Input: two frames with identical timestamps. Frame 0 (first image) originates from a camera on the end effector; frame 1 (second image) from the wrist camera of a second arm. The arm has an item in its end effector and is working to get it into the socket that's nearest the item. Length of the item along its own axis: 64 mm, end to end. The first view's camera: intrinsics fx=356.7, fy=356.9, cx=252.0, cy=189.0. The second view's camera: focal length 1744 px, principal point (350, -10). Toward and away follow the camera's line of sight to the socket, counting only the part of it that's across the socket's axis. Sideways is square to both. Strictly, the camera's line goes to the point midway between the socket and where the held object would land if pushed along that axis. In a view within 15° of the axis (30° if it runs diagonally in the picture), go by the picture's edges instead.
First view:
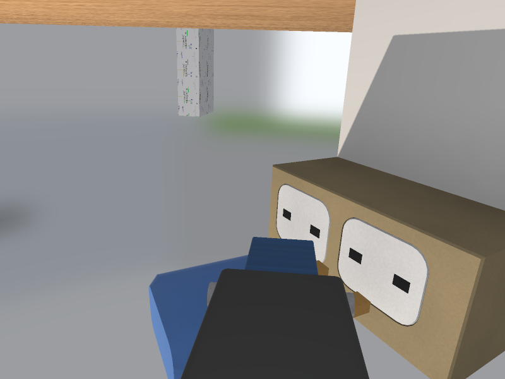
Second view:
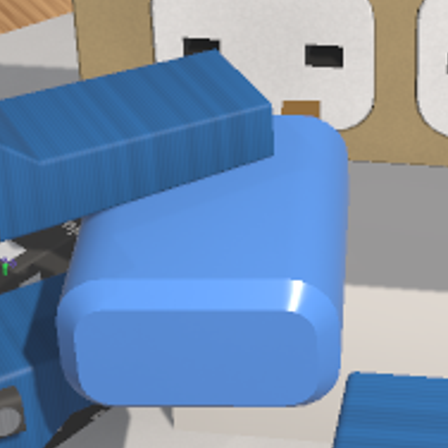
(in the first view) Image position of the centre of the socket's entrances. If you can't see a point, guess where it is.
(376, 268)

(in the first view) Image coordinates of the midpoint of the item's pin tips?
(342, 283)

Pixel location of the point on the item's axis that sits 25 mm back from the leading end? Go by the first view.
(281, 301)

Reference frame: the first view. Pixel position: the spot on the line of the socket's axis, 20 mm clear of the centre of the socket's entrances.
(338, 282)

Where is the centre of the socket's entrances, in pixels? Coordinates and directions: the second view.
(262, 52)

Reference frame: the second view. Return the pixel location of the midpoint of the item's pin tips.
(236, 109)

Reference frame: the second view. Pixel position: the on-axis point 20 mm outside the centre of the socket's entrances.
(242, 113)

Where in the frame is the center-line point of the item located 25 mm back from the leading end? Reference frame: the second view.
(223, 194)

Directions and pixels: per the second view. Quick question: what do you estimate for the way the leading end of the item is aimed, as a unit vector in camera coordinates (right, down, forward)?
[0.03, -0.47, 0.88]

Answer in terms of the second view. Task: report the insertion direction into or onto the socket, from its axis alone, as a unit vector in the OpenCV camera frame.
[0.13, -0.48, 0.87]

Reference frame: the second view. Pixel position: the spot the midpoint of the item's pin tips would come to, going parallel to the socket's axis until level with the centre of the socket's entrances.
(256, 52)

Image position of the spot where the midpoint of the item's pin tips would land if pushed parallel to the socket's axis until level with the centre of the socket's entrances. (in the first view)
(379, 270)

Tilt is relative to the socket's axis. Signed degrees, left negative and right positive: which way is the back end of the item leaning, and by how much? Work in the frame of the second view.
+5°

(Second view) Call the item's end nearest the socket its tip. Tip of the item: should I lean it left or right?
Right.

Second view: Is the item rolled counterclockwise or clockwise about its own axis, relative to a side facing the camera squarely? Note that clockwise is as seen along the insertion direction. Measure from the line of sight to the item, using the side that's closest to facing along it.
counterclockwise

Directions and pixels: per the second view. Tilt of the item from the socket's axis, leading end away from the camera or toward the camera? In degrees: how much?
3° away

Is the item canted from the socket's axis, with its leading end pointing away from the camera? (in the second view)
yes

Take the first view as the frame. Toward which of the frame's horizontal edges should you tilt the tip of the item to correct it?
Toward the top edge
